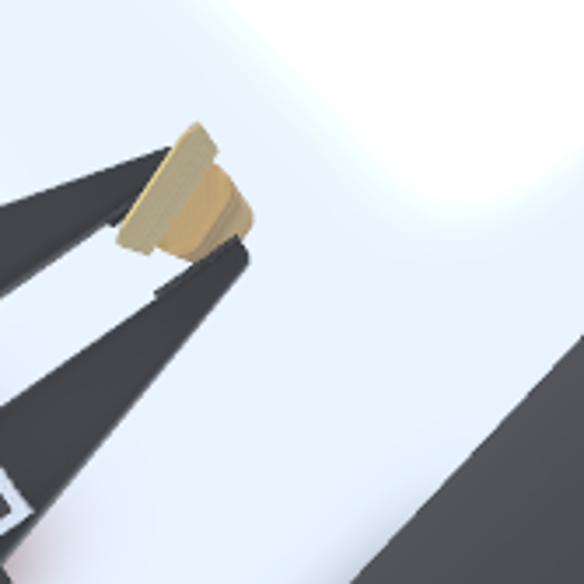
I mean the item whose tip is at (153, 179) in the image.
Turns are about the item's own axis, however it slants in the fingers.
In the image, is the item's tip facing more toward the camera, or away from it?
toward
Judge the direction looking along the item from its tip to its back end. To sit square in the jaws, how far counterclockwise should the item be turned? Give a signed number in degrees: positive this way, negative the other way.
-21
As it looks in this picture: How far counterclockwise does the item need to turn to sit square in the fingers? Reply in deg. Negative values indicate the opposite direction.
-21
